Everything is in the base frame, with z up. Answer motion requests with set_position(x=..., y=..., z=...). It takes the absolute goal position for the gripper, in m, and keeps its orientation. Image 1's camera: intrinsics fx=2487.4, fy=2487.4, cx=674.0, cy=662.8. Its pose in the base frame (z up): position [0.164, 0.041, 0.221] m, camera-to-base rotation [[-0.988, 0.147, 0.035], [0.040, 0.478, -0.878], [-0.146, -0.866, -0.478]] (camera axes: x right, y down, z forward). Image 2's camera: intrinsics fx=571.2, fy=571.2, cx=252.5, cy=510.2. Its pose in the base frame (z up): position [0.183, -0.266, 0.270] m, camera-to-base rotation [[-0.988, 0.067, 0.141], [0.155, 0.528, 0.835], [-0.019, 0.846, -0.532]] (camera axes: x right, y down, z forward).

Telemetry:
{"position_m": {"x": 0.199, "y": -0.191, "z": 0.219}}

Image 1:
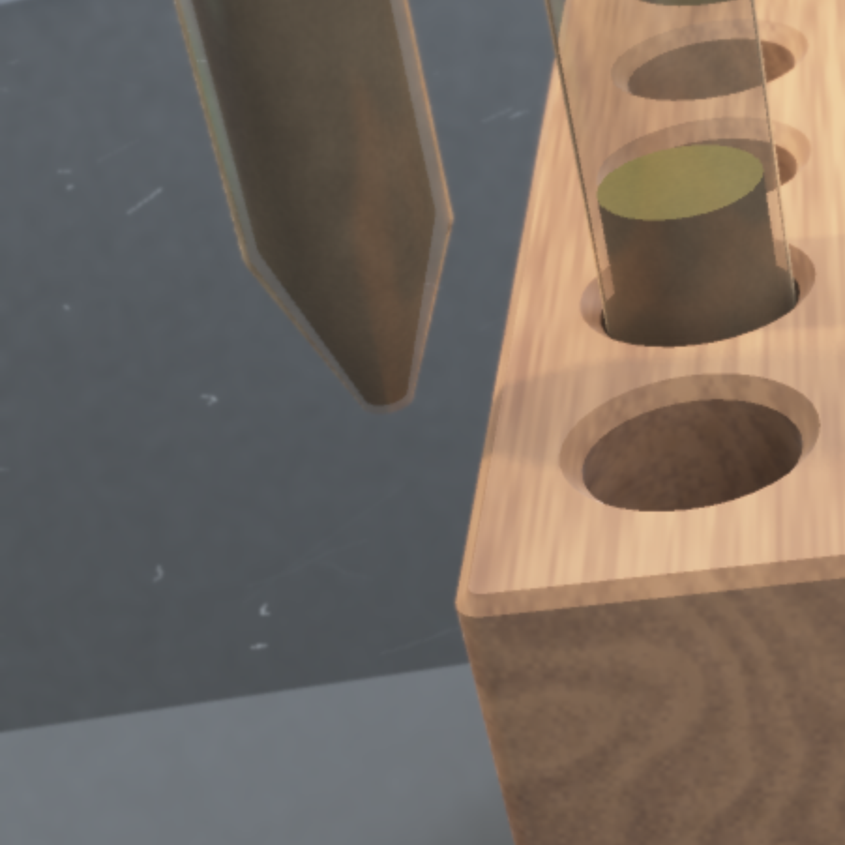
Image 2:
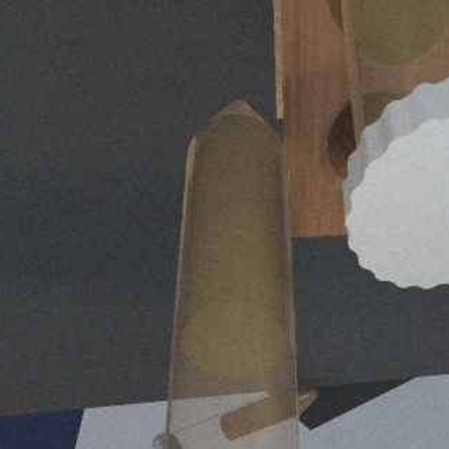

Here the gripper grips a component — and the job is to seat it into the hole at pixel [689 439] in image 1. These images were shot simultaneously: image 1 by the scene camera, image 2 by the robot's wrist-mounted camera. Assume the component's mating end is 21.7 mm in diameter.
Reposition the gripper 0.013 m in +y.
set_position(x=0.199, y=-0.178, z=0.219)
